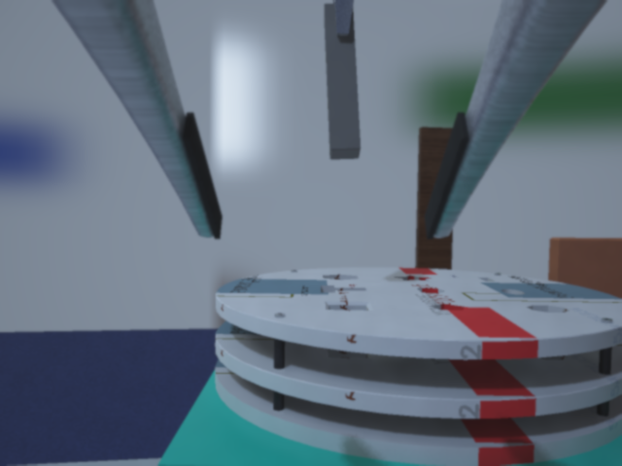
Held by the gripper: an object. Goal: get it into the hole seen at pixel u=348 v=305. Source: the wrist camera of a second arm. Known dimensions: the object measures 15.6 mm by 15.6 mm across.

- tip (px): (345, 154)
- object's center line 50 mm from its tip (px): (340, 67)
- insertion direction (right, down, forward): [-0.02, 1.00, 0.06]
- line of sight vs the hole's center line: 79°
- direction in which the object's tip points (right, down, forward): [0.04, 0.98, -0.21]
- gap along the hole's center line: 76.5 mm
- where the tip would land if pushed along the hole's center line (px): (342, 299)

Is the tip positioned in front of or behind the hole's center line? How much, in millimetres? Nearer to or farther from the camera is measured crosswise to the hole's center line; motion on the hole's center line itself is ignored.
Unclear from this view: somewhere between 11.0 mm behind and 22.0 mm behind. I'd look again from closer, or from another side.

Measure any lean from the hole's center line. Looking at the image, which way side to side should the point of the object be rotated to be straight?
Left

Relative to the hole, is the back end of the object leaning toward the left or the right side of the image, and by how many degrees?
Toward the left side, 4 degrees

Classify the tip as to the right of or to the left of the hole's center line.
left

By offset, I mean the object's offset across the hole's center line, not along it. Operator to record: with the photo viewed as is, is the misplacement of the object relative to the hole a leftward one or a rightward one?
Leftward

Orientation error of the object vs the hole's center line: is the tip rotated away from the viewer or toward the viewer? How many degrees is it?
toward, 15°

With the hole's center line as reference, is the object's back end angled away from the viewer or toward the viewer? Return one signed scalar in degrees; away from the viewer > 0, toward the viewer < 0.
+15
